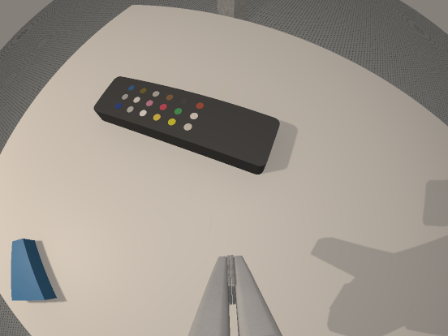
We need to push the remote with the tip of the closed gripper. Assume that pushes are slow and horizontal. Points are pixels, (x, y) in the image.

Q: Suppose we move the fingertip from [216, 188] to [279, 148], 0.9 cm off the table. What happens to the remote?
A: It slides, and turns counterclockwise by about 15° (seen from above).

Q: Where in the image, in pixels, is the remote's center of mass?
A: [176, 116]

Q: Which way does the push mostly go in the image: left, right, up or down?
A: right
